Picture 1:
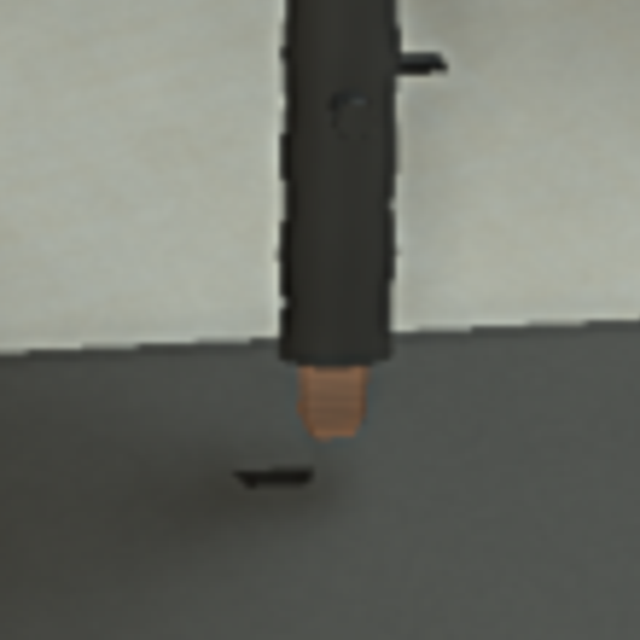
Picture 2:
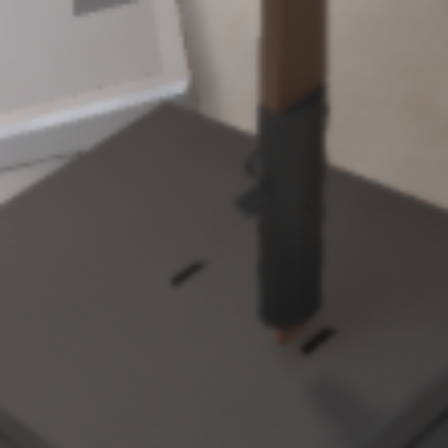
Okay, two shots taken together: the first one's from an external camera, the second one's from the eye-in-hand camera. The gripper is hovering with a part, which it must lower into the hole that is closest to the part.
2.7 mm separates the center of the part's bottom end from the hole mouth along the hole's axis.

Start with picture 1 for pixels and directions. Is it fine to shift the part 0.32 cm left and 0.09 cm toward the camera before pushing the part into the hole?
Not yet. Swing the part's upper end 3 degrees right and 17 degrees toward the camera, pivoting on its tip. Then make that move, and guide it straight in.
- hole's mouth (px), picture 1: (276, 477)
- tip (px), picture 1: (333, 435)
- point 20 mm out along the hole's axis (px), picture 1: (295, 198)
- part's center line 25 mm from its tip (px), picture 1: (341, 21)
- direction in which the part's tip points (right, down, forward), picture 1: [-0.01, 0.97, 0.26]
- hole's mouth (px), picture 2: (317, 340)
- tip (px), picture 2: (289, 338)
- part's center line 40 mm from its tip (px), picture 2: (293, 16)
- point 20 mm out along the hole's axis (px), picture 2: (276, 172)
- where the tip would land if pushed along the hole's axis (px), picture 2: (295, 360)
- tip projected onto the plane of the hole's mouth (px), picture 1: (331, 472)
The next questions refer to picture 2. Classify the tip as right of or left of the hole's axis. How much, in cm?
left, 0.26 cm
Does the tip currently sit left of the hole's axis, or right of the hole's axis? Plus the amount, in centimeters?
left, 0.26 cm
